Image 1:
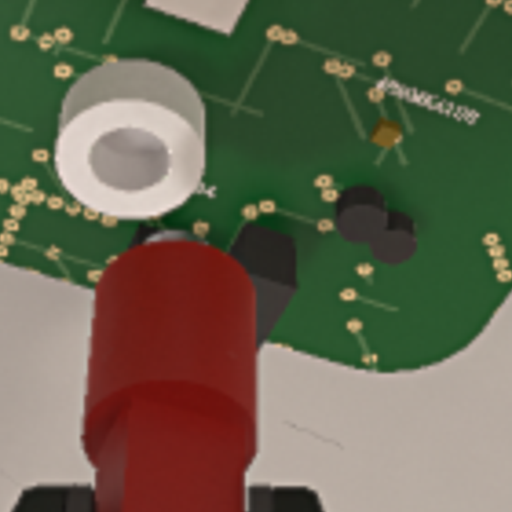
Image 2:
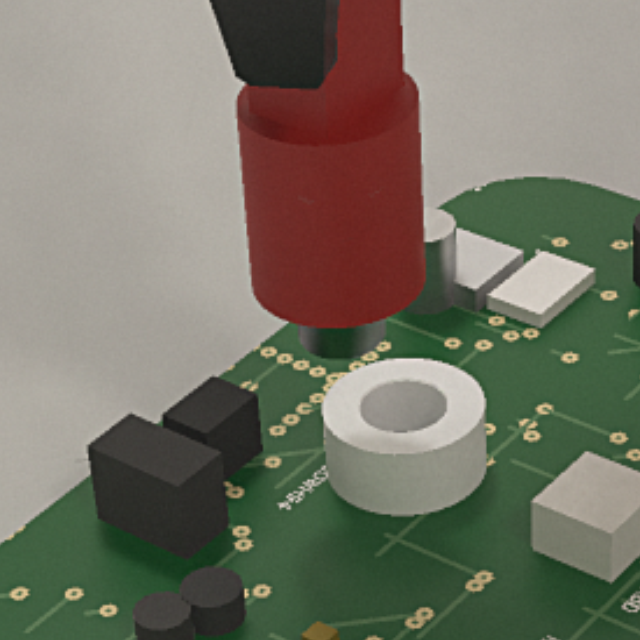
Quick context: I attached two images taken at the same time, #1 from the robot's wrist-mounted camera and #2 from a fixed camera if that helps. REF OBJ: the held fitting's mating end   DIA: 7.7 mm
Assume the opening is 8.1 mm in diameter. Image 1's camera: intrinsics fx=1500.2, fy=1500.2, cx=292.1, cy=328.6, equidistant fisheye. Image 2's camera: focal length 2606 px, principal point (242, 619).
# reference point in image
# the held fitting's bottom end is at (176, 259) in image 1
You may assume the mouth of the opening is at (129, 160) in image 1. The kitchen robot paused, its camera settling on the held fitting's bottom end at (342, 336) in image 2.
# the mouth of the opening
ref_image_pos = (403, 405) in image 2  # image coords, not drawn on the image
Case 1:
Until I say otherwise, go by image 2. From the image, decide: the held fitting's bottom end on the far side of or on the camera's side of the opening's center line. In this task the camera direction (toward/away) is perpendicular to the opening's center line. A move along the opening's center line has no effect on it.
camera's side
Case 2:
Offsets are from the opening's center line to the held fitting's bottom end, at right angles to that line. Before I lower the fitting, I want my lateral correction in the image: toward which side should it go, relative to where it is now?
The right.
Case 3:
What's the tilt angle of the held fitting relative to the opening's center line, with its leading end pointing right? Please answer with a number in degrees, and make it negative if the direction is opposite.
0
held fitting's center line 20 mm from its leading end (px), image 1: (170, 411)
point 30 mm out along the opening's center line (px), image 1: (113, 377)
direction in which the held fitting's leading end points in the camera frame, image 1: [-0.03, -0.69, 0.72]
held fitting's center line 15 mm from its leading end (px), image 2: (332, 188)
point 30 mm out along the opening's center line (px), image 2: (387, 116)
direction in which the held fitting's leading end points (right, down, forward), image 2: [0.08, 0.76, 0.65]
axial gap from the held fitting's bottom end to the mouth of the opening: 10.5 mm
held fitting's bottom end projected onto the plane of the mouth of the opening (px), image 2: (349, 432)
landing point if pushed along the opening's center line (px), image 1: (179, 190)
